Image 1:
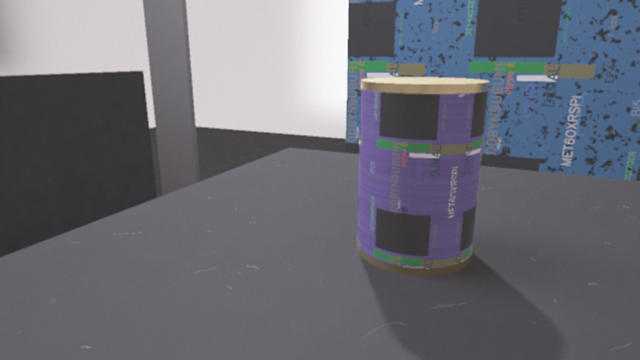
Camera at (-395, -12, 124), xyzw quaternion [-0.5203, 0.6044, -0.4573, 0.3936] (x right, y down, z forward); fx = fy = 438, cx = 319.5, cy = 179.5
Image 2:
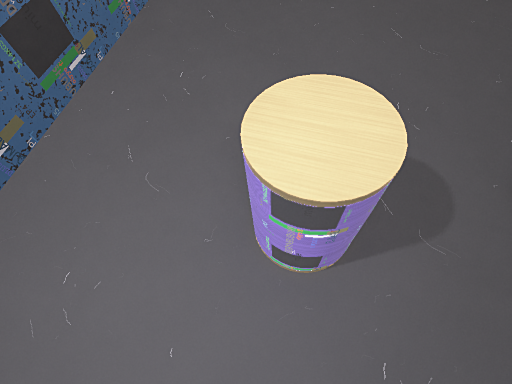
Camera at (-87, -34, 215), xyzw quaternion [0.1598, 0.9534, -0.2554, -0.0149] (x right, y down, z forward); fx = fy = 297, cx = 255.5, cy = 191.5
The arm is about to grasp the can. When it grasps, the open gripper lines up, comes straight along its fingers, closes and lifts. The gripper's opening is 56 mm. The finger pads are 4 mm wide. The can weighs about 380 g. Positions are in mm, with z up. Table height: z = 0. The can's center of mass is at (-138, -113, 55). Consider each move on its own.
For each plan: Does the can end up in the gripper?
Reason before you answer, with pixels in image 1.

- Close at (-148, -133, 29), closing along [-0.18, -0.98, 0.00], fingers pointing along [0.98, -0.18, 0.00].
Open fingertips: (405, 210) and (494, 211)
Their height above the table: 29 mm
Way in: a finger hits the can at (412, 230).
Answer: No.

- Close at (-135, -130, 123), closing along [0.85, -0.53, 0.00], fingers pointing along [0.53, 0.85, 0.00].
Open fingertips: (441, 58) and (454, 57)
Their height above the table: 123 mm
Way in: clear.
Between the pads: nothing. They close 11 mm to the side of it.
Answer: No.
